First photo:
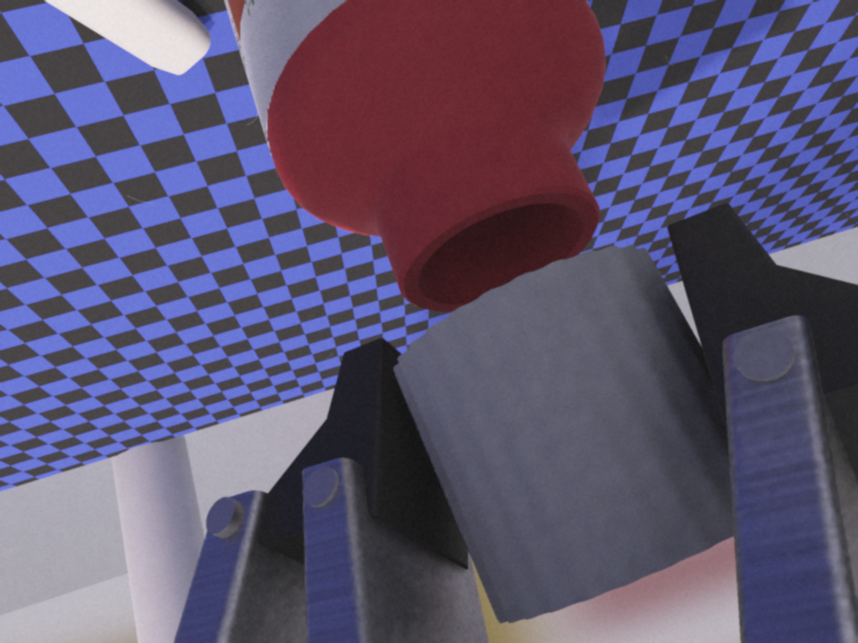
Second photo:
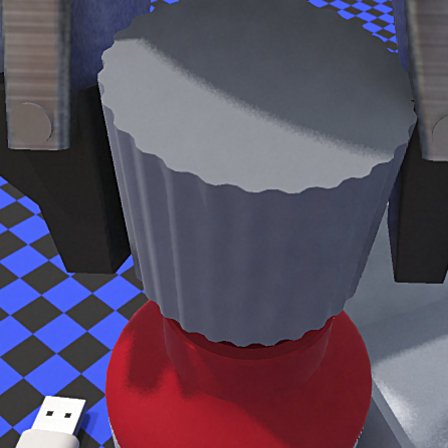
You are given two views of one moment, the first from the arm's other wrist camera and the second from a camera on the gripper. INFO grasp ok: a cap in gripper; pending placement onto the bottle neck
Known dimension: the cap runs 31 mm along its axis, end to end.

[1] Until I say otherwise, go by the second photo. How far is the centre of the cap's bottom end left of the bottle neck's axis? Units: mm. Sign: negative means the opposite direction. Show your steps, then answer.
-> Leading end at [252, 244], bottle neck at [251, 289]
Gap along the axis ≈ 9.3 mm
Pushed straight on, it lands at [249, 284]
Its miss has a component of 2.9 px left
Scale that way ≈ 6.26 px/mm
Offset = 2.9 / 6.26 = 0.5 mm
So: +0.5

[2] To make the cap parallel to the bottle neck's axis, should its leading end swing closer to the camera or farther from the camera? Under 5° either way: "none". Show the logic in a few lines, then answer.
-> If it were straight, the cap would be seen about 44° from end-on
It's seen about 37° from end-on
Its back end leans 44 - 37 = 7° closer to the camera, so its leading end points farther from the camera
So: closer

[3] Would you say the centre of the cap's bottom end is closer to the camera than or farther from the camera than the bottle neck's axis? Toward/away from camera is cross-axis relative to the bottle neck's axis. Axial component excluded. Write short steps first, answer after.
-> The second photo: leading end at [252, 244], bottle neck at [251, 289]
The first photo: leading end at [521, 320], bottle neck at [501, 258]
Let g be the gap along the axis, d the offset away from the second photo's camera, and s the offset to the right in the second photo
s ≈ -0.5 mm
In the second photo it looks 6.8 mm out along the axis: 0.64 g + 0.77 d = 6.8
In the first photo it looks 8.0 mm out along the axis: 0.9 g - 0.41 d - 0.15 s = 8.0
Solving: g = 9.3 mm, d = 1.1 mm
So: farther

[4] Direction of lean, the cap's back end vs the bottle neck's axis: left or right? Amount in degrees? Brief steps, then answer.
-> Leading end at [252, 244]
30 mm back along its center line: [265, 81]
If it were straight, that would be at [267, 62]
The difference has a component of 0.1 px left
At about 9.0 px/mm, that's 0.1 / 9.0 = 0.0 mm
Its back end leans asin(0.0 / 30) = 0° that way
So: 0°
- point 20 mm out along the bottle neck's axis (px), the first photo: [561, 396]
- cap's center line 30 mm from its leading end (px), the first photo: [634, 552]
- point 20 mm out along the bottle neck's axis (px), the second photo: [260, 195]
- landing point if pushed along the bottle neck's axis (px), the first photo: [494, 258]

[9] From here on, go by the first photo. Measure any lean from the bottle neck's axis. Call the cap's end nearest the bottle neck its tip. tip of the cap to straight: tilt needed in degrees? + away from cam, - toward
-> +7°

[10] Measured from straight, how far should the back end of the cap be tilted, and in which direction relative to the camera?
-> 7°, toward the camera

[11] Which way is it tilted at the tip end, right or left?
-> left
